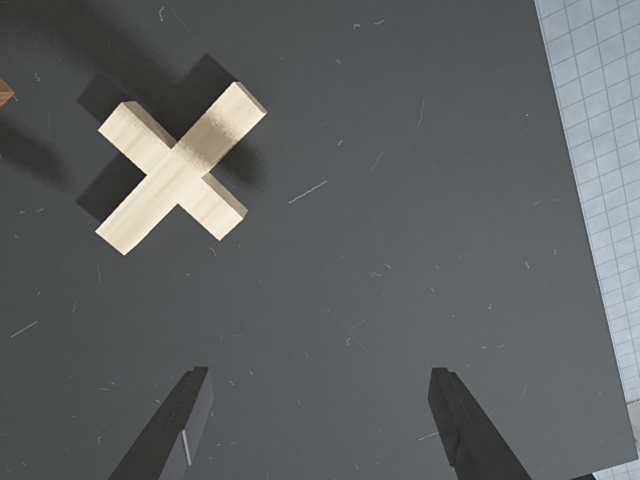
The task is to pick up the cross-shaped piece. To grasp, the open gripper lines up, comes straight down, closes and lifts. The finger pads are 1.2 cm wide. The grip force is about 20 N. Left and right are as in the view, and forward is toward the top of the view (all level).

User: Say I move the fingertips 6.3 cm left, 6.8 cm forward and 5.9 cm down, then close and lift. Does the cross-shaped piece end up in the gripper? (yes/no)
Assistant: yes

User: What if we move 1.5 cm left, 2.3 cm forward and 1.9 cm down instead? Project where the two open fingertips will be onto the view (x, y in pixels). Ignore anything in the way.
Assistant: [178, 298] and [381, 299]
